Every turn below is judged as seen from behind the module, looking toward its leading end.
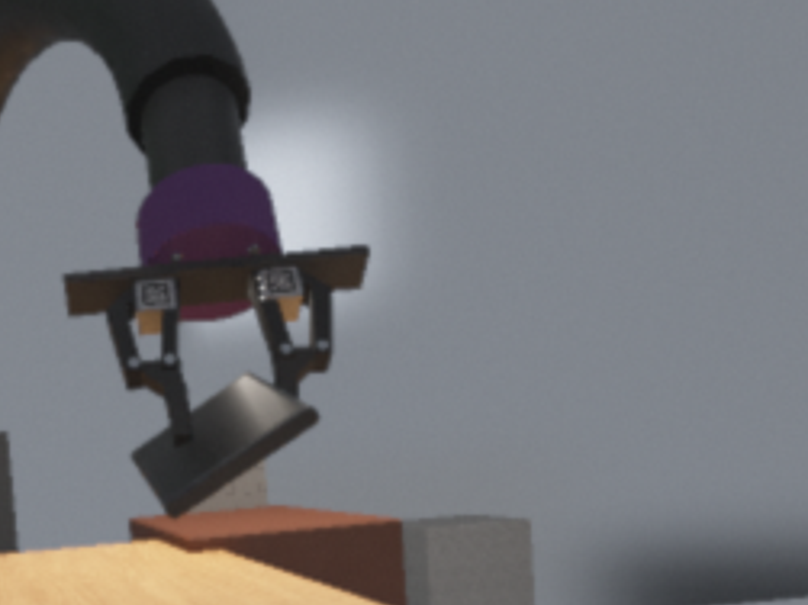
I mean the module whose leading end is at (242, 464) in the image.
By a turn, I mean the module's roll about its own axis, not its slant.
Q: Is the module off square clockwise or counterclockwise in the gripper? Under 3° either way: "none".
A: clockwise
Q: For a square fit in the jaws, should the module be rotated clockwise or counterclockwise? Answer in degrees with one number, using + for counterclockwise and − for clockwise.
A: 29
